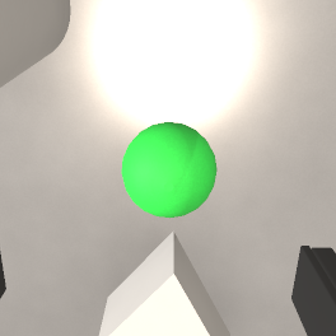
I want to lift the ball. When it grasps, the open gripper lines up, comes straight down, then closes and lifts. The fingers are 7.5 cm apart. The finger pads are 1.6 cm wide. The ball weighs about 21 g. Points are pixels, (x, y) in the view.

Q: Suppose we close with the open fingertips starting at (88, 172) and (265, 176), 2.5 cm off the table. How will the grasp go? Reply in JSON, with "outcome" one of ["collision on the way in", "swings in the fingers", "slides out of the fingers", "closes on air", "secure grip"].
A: {"outcome": "secure grip"}
